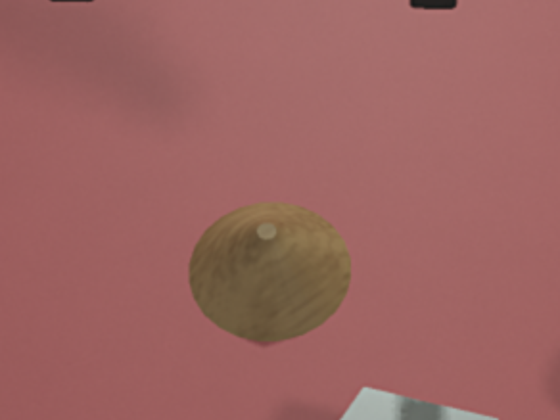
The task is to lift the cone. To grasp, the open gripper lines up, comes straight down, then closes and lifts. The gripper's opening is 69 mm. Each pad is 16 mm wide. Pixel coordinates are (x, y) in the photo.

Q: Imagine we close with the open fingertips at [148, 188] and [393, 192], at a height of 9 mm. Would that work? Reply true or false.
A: false
